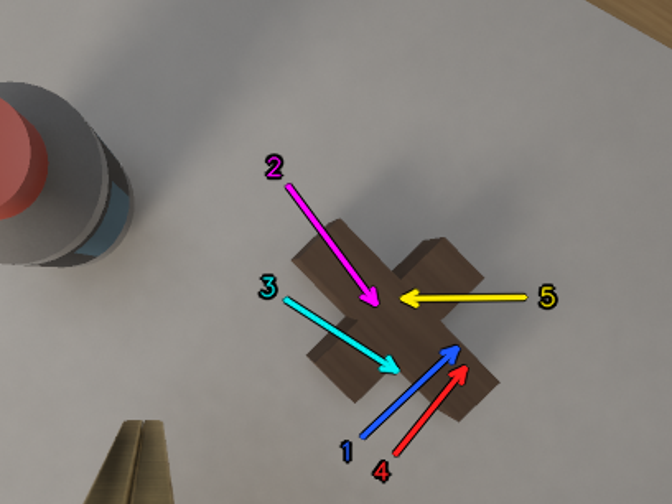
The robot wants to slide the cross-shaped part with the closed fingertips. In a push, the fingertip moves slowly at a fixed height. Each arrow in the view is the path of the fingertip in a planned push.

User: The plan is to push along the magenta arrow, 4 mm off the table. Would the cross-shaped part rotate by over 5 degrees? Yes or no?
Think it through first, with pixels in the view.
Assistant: The push goes from (288, 186) to (375, 303).
In the view, it goes mostly down.
The center of mass is at (390, 318). Projected to the push's height, it's at (385, 317).
The push's line passes through the center of mass.
Pushing down, through the center of mass, slides it with almost no turn.
Answer: No
